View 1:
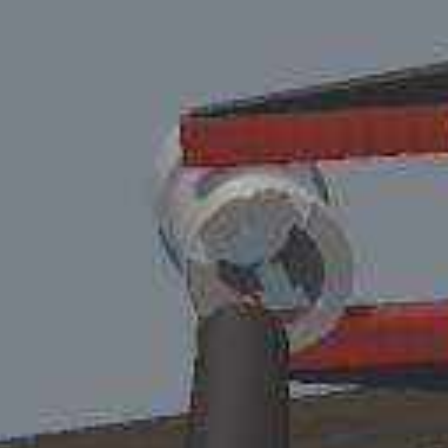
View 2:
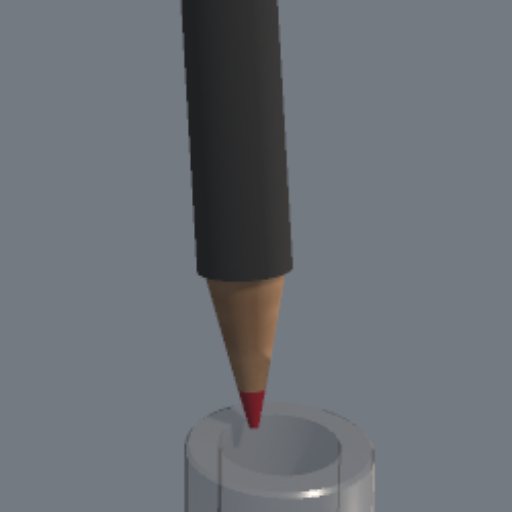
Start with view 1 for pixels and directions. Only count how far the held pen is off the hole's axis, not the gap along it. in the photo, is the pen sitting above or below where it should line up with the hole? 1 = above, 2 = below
2

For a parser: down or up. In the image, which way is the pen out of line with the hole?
down

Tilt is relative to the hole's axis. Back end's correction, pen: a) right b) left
a

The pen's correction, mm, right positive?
2.9 mm

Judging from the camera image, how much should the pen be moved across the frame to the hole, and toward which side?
2.9 mm toward the right

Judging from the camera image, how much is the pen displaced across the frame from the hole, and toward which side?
2.9 mm toward the left

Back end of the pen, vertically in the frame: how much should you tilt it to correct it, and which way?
4°, up

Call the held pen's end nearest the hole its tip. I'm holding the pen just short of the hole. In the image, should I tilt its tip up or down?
Down
